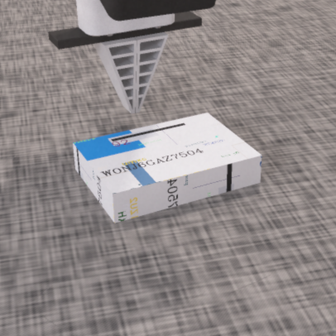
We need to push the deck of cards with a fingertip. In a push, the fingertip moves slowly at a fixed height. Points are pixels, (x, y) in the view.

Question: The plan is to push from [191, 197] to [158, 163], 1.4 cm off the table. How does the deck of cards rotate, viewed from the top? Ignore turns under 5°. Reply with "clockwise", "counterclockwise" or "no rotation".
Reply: clockwise
